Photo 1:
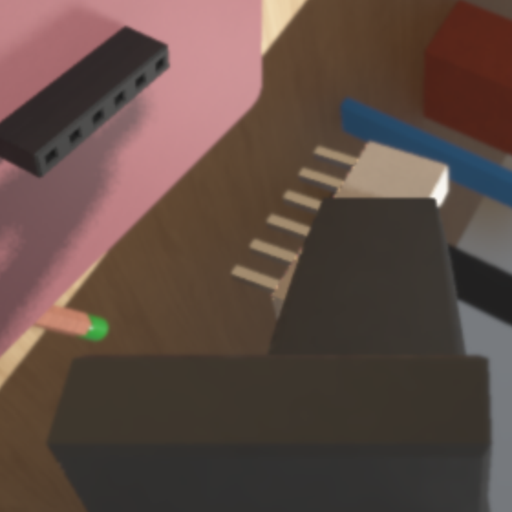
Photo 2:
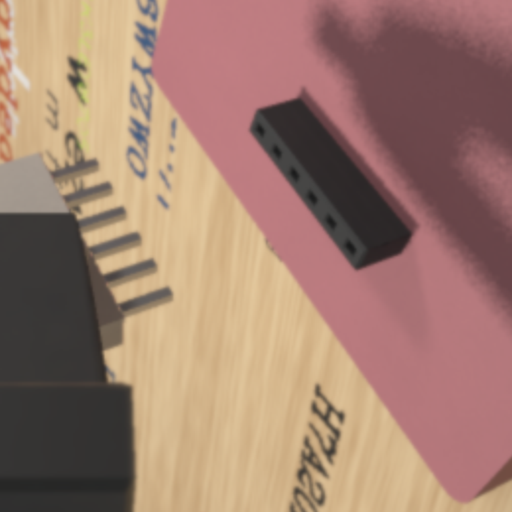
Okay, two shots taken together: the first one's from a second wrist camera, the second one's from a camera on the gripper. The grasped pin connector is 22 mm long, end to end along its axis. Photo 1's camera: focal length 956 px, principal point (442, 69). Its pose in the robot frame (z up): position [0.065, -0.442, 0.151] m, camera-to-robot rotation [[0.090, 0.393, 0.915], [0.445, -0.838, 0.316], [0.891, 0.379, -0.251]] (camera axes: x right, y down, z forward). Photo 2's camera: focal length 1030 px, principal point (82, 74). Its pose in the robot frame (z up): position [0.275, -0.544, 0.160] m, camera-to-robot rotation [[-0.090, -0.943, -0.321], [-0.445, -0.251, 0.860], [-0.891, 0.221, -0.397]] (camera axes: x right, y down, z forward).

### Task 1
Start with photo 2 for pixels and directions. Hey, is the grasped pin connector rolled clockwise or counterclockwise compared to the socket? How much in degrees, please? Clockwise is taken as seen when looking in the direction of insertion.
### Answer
Counterclockwise, 4 degrees

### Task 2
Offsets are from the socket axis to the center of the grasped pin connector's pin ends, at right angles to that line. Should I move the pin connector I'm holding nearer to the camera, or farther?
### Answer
I should move it farther.

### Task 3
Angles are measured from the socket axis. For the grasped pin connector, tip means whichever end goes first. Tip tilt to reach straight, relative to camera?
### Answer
7° away from the camera.

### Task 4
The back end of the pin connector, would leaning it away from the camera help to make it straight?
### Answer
No
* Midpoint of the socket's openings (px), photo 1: (109, 108)
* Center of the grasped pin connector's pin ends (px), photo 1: (277, 209)
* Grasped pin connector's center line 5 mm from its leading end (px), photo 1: (306, 218)
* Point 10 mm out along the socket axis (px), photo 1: (160, 132)
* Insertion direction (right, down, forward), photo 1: [-0.89, -0.38, 0.25]
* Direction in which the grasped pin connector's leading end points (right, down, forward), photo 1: [-0.93, -0.26, 0.28]
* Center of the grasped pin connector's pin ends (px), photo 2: (132, 225)
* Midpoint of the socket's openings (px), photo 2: (302, 186)
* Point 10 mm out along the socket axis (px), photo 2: (250, 203)
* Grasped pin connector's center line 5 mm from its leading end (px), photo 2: (100, 235)
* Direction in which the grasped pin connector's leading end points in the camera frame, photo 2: [0.93, -0.26, 0.28]
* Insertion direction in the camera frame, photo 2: [0.89, -0.22, 0.40]
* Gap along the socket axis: 31.9 mm
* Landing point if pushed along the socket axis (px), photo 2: (310, 168)
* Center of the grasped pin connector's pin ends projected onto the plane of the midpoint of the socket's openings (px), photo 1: (112, 127)

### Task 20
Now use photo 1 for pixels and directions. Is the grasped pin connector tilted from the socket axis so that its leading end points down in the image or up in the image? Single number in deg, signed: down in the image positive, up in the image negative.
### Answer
7

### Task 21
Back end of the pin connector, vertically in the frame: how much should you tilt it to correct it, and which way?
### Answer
7°, down

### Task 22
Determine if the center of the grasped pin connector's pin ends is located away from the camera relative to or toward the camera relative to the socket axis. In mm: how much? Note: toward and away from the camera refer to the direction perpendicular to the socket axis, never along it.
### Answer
Away, 3.7 mm

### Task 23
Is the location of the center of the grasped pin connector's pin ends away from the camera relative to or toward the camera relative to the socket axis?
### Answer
Away
